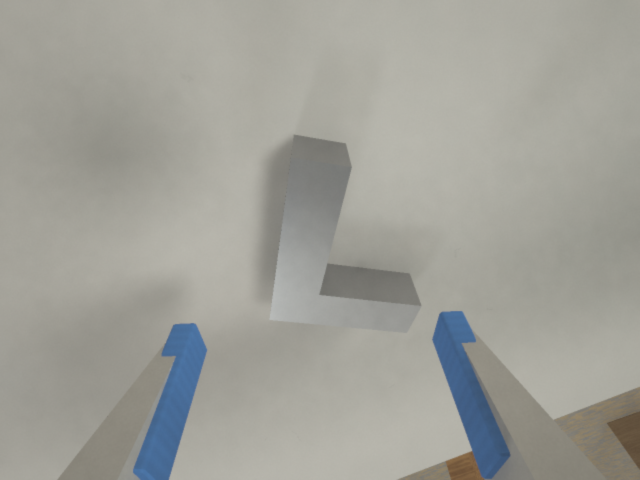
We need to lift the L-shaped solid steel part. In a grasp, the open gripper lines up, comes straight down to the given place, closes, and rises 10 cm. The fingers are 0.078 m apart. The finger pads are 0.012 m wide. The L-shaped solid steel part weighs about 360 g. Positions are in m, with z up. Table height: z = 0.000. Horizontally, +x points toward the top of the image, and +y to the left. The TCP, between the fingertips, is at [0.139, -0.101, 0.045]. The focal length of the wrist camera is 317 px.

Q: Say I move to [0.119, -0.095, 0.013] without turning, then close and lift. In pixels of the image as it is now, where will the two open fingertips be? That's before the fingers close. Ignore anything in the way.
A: [218, 303] and [390, 295]

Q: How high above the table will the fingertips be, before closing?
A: 0.013 m

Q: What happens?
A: A finger hits the L-shaped solid steel part on the way in.

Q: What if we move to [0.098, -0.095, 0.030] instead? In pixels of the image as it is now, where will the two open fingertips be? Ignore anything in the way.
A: [218, 365] and [392, 357]

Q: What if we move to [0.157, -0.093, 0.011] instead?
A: [193, 233] and [395, 223]
